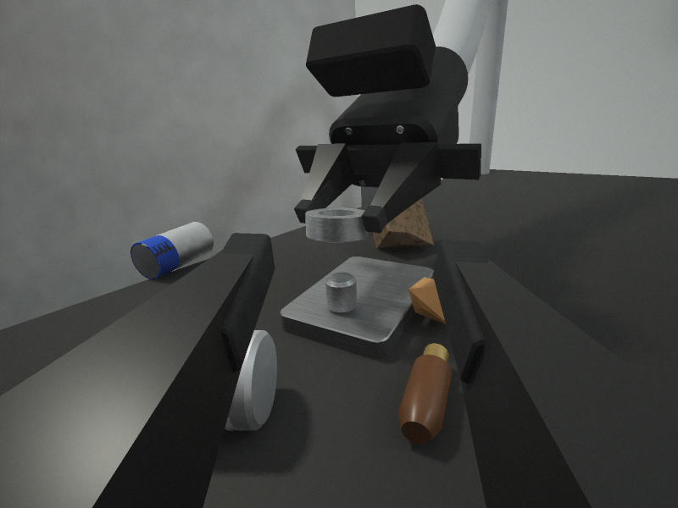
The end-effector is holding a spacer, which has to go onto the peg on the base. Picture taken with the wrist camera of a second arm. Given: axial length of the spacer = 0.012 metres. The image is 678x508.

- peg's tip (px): x=340, y=277
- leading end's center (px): x=337, y=234
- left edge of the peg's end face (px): x=328, y=278
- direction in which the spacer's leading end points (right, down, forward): [0.00, 0.96, 0.29]
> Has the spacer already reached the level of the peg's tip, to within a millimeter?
no
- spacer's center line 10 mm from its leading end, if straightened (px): x=336, y=217
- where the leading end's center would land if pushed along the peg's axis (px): x=339, y=277
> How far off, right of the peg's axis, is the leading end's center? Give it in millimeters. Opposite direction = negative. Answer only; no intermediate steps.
-0.4
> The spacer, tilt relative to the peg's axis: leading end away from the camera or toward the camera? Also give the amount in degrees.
toward, 5°
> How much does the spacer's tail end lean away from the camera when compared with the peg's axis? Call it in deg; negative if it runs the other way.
5
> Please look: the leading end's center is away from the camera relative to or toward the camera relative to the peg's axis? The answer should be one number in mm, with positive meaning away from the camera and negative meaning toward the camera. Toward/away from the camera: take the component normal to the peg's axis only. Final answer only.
0.1
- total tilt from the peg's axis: 6°
